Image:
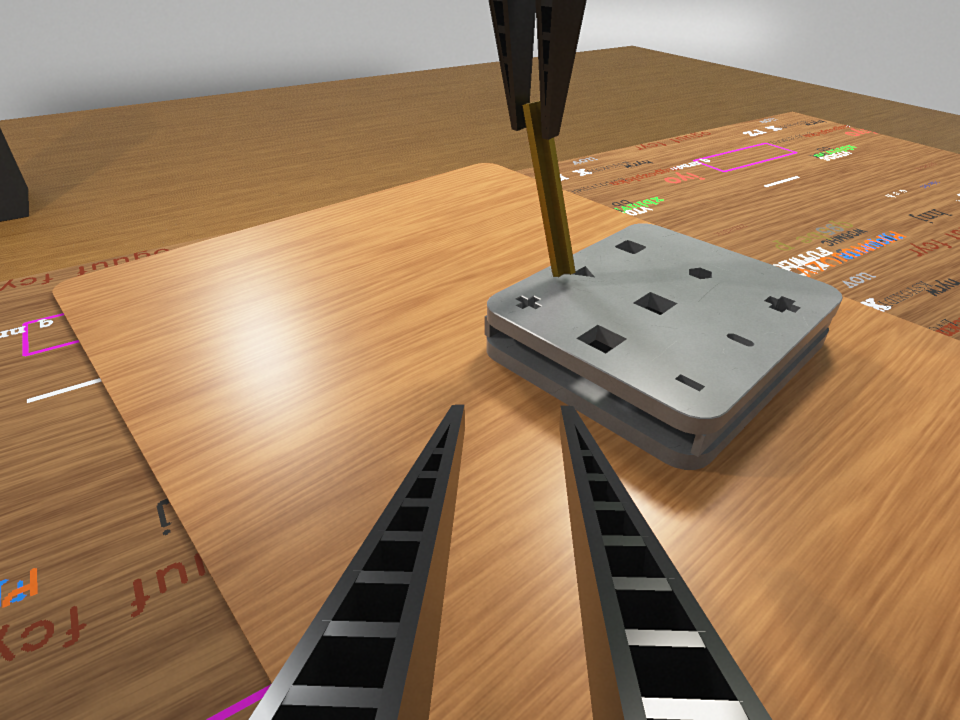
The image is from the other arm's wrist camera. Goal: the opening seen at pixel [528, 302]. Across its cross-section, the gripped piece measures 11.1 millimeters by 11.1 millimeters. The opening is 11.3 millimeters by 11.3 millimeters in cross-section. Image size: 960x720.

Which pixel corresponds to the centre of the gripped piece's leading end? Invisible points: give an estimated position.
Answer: (563, 272)
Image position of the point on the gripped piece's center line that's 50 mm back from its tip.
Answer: (544, 158)
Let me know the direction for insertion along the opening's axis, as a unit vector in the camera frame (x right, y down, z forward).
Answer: [0.00, 0.80, 0.60]
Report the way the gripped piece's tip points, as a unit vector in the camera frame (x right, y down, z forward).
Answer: [0.22, 0.90, 0.39]
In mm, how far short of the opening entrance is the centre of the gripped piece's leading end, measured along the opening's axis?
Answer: 4 mm
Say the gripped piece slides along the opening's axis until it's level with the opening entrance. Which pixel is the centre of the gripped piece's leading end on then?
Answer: (563, 280)
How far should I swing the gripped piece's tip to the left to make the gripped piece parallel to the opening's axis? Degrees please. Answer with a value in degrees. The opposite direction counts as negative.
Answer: 14
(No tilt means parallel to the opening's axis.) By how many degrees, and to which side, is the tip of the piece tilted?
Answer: 14° to the right
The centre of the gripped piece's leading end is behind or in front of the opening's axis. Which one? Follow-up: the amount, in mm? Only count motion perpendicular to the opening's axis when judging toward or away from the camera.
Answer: behind, 21 mm
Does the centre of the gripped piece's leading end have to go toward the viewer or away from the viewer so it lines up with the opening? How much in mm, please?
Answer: toward, 21 mm
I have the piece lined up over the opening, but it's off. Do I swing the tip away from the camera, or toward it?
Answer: Away from the camera.
